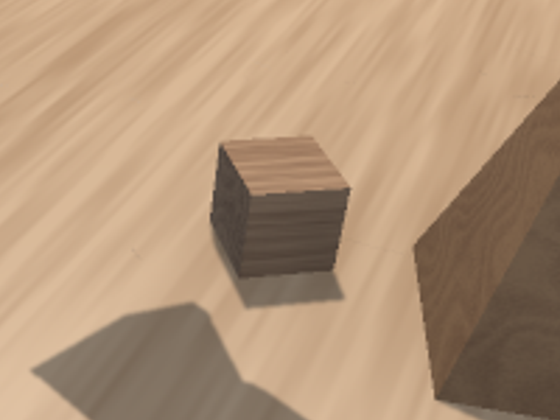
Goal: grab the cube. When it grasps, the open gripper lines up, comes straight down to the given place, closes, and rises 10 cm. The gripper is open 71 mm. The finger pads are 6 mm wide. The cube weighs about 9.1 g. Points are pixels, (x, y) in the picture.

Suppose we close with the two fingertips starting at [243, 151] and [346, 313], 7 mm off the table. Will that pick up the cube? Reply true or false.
true
